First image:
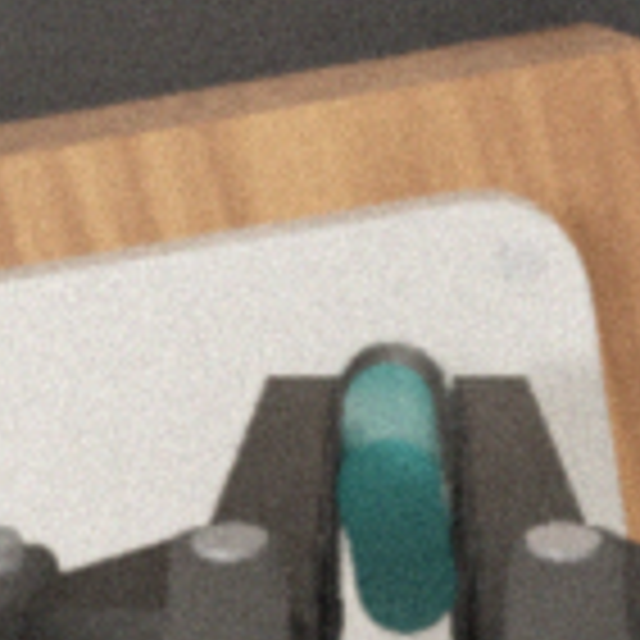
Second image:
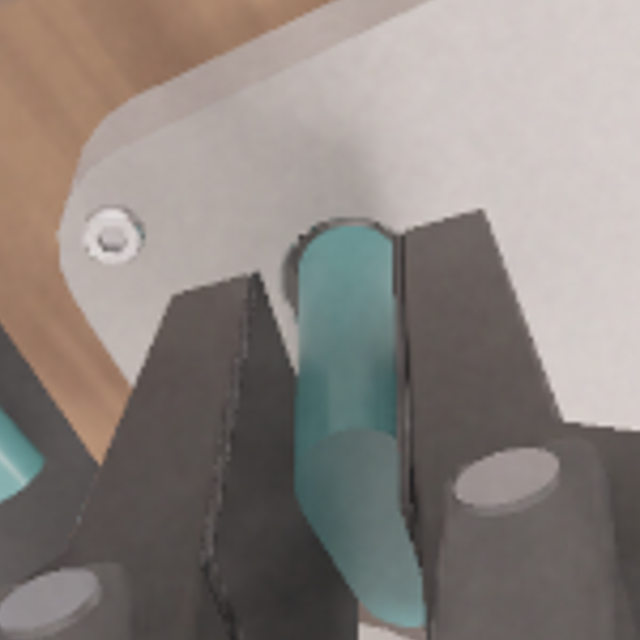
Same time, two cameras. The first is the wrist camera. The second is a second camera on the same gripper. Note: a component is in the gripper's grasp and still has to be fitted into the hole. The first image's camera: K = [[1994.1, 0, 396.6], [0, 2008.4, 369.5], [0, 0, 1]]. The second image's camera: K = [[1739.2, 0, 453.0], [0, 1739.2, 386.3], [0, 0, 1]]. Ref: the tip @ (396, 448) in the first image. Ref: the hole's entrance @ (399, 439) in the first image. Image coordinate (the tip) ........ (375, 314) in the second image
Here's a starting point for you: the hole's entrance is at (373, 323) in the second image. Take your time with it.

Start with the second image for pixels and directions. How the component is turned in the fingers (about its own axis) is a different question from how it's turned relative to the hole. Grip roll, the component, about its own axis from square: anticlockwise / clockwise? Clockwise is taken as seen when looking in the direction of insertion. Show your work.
Across its tip, its midline runs from (328, 335) to (421, 294)
Square in the fingers, that would run from (325, 328) to (424, 301)
So it's rolled about 10° anticlockwise
Answer: Anticlockwise
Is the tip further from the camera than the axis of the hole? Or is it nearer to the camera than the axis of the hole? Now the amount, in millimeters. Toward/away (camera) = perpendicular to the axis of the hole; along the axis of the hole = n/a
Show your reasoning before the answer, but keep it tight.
The second image: tip at (375, 314), hole at (373, 323)
The first image: tip at (396, 448), hole at (399, 439)
Let g be the gap along the axis, d the offset away from the second image's camera, and s the offset to the right in the second image
s ≈ 0.1 mm
In the second image it looks -0.6 mm out along the axis: 0.47 g + 0.88 d = -0.6
In the first image it looks 0.8 mm out along the axis: 0.24 g - 0.94 d - 0.25 s = 0.8
Solving: g = 0.2 mm, d = -0.8 mm
Answer: Nearer, 0.8 mm
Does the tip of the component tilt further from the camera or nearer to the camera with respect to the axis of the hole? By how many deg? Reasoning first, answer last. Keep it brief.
If it were straight, the component would be seen about 28° from end-on
It's seen about 28° from end-on
Its rear end leans 28 - 28 = 0°
Answer: 0°
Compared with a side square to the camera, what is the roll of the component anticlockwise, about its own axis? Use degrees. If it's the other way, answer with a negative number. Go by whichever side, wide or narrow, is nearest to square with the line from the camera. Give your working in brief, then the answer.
Across its tip, its midline runs from (328, 335) to (421, 294)
Square to the camera, that would run from (323, 317) to (426, 312)
So it's rolled about 24° anticlockwise
Answer: +24
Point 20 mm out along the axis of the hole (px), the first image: (400, 498)
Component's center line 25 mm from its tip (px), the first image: (397, 524)
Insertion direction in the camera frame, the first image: [0.00, -0.20, 0.98]
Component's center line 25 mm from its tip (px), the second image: (385, 498)
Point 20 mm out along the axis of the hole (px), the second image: (381, 465)
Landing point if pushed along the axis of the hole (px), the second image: (374, 313)
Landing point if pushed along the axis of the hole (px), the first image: (396, 447)
